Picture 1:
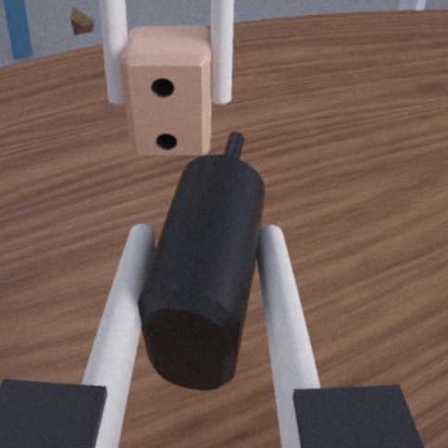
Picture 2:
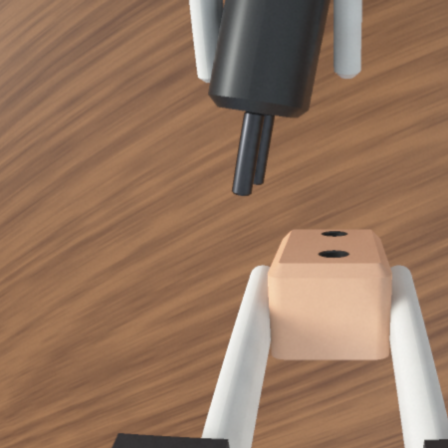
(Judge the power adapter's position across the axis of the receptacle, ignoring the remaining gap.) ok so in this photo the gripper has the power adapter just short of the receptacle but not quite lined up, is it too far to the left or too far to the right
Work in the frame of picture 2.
too far to the left
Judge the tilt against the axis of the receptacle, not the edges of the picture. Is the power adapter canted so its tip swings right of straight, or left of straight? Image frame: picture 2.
Left
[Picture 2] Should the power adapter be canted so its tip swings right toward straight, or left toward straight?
Right
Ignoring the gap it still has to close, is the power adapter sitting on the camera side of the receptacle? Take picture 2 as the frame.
No
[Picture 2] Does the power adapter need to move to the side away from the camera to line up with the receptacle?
No
